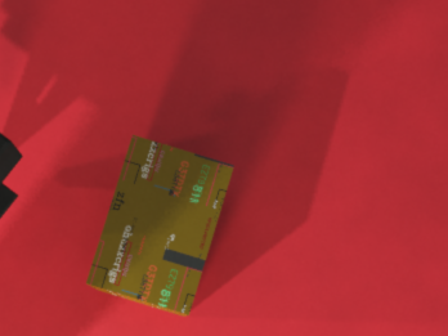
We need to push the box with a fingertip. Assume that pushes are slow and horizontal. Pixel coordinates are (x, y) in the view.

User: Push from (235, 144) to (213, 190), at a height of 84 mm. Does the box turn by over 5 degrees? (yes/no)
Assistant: yes
